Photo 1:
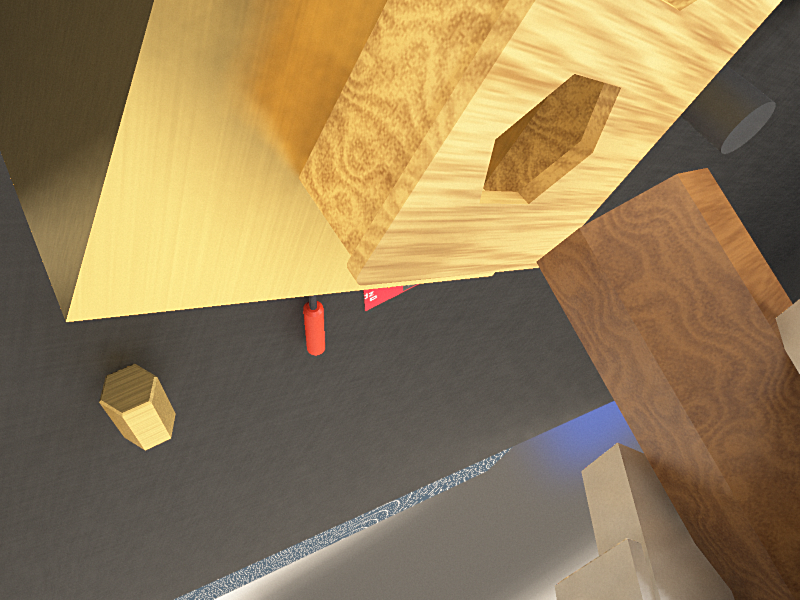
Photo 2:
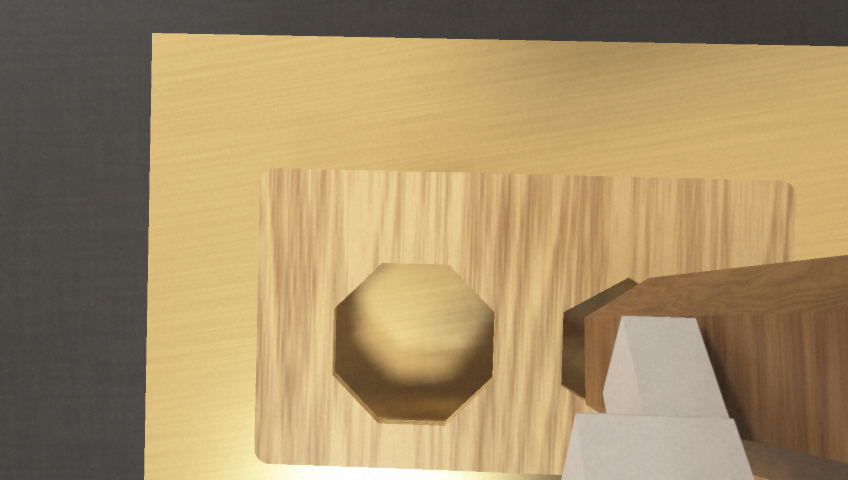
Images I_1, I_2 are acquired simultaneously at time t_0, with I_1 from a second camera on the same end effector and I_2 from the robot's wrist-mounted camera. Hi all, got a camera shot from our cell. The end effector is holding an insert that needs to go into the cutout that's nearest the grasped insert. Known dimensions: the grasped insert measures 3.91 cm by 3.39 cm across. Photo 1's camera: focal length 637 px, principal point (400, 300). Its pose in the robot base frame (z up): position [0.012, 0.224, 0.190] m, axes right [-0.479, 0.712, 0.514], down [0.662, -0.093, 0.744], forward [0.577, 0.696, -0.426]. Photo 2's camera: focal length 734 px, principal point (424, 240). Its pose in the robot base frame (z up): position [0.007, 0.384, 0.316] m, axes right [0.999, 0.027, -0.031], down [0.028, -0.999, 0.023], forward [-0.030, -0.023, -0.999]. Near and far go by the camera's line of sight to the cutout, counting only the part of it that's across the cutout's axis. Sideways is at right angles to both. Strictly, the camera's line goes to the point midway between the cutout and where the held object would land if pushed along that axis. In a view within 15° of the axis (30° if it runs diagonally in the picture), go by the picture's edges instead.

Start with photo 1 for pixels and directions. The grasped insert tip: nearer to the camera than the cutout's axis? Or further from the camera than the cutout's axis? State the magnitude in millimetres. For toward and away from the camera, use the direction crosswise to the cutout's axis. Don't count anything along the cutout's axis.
further, 1.6 mm

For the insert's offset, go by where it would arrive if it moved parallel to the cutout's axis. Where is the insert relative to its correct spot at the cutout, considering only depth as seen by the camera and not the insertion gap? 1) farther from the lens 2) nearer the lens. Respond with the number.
1

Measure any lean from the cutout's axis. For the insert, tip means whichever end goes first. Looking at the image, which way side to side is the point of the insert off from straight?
Right

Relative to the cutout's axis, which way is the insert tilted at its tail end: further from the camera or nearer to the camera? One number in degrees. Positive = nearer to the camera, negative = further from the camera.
-13

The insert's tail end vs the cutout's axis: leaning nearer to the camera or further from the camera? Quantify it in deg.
further, 13°
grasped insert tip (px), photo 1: (619, 216)
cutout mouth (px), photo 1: (548, 146)
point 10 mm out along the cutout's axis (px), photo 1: (577, 176)
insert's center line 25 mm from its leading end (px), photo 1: (681, 320)
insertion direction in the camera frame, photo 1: [-0.51, -0.74, 0.43]
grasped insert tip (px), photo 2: (650, 360)
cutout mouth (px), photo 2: (626, 351)
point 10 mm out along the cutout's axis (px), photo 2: (636, 358)
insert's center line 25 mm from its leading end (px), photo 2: (718, 366)
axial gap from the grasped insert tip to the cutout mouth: 22.7 mm
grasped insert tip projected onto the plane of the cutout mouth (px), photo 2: (626, 344)
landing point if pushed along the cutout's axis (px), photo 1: (552, 147)
